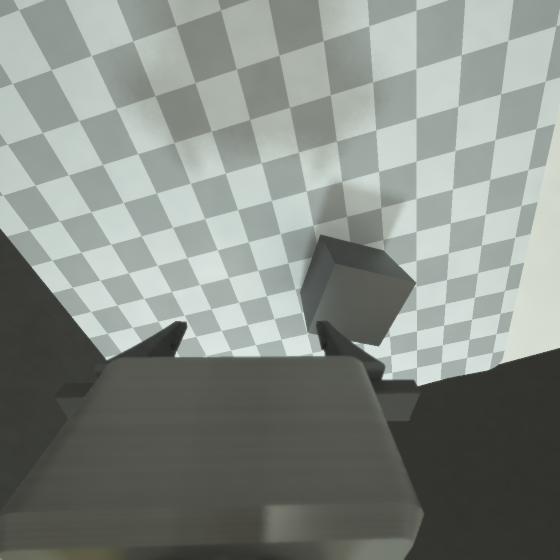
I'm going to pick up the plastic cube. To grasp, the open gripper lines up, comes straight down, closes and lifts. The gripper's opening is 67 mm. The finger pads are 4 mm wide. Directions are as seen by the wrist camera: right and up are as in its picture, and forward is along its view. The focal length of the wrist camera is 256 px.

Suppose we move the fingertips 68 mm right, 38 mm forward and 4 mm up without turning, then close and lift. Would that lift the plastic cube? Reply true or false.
true
